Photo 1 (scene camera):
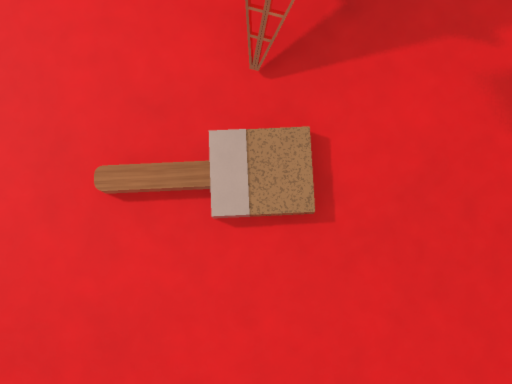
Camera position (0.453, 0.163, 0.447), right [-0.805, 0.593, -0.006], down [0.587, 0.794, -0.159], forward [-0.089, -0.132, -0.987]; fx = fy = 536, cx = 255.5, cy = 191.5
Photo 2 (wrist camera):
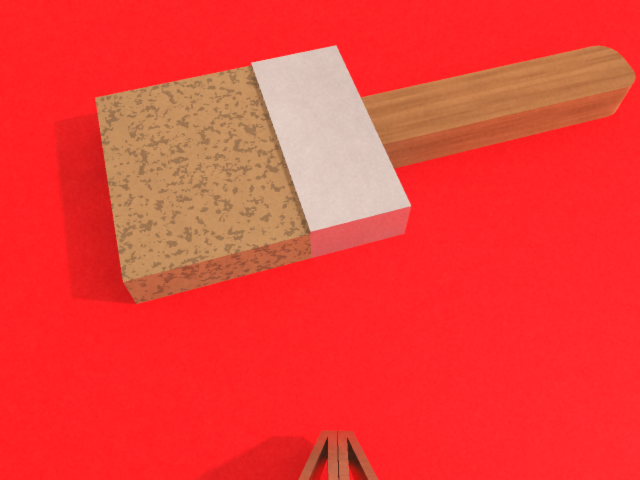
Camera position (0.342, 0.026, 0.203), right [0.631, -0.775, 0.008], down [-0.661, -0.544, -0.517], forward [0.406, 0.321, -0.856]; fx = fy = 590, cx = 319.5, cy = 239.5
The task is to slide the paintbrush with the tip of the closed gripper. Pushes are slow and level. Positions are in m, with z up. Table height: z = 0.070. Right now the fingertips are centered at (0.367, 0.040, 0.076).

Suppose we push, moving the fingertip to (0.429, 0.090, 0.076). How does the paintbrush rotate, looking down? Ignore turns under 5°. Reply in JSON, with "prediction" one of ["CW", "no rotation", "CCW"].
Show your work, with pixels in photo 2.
The push goes from (336, 441) to (334, 145).
In photo 2, it goes mostly up.
The center of mass is at (330, 143).
The push's line passes through the center of mass.
Pushing up, through the center of mass, slides it with almost no turn.
Answer: {"prediction": "no rotation"}

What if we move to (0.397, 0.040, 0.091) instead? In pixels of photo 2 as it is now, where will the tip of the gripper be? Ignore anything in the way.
(430, 307)

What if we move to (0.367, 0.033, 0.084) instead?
(366, 455)
